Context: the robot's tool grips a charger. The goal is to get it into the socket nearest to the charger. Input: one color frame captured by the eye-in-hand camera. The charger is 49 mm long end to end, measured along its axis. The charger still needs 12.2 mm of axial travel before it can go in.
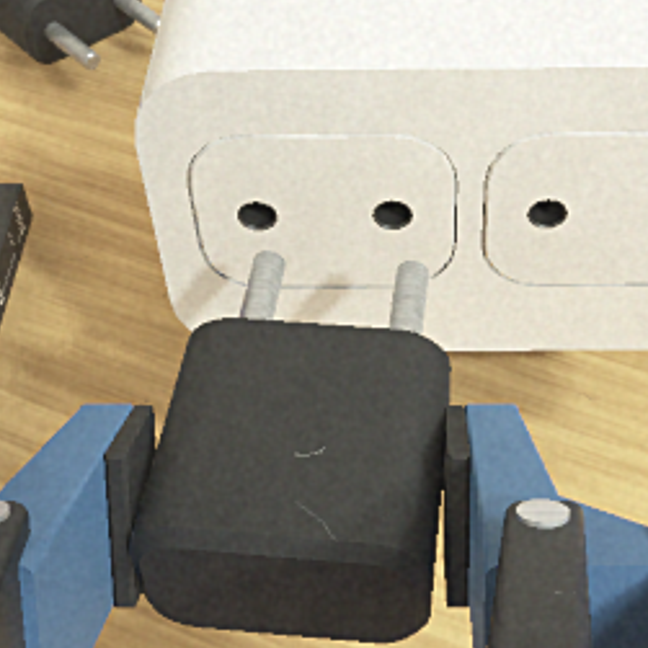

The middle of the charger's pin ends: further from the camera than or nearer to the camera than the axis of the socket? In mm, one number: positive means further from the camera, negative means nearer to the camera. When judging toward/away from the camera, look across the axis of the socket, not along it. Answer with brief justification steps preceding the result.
Leading end at [341, 264], socket at [324, 216]
Gap along the axis ≈ 12.2 mm
Pushed straight in, it lands at [344, 201]
Its miss has a component of 15.6 px nearer to the camera
Scale that way ≈ 5.24 px/mm
Offset = 15.6 / 5.24 = 3.0 mm
=> -3.0

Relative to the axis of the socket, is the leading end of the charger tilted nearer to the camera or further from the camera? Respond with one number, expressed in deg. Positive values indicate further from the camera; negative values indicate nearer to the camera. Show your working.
Leading end at [341, 264]
30 mm back along its center line: [306, 451]
If it were straight, that would be at [331, 451]
The difference has a component of 2.4 px further from the camera
At about 5.12 px/mm, that's 2.4 / 5.12 = 0.5 mm
Its back end leans asin(0.5 / 30) = 1° that way, so its leading end points nearer to the camera
=> -1

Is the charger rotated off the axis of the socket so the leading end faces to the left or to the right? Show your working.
Leading end at [341, 264]
30 mm back along its center line: [306, 451]
If it were straight, that would be at [331, 451]
The difference has a component of 25.0 px to the left
At about 8.72 px/mm, that's 25.0 / 8.72 = 2.9 mm
Its back end leans asin(2.9 / 30) = 6° that way, so its leading end points to the right
=> Right

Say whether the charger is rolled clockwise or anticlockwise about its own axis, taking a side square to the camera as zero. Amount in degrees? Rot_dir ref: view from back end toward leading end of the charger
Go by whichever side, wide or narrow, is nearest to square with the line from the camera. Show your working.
Across its leading end, its midline runs from [254, 258] to [429, 270]
Square to the camera, that would run from [254, 248] to [427, 280]
So it's rolled about 10° anticlockwise
=> 10° anticlockwise
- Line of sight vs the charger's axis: 47°
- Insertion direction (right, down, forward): [0.00, -0.72, 0.69]
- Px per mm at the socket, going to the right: 7.1
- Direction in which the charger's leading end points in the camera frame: [0.10, -0.72, 0.68]
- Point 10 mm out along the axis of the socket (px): [321, 266]
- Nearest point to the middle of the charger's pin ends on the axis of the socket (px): [320, 278]
